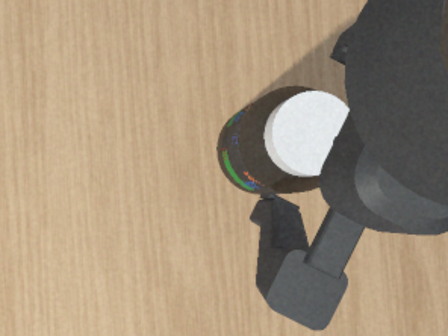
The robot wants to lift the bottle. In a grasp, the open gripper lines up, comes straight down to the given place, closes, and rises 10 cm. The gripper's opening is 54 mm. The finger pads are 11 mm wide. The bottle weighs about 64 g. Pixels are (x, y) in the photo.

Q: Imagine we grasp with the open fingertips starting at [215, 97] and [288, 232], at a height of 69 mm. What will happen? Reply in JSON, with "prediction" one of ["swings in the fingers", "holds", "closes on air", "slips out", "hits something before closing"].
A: {"prediction": "slips out"}
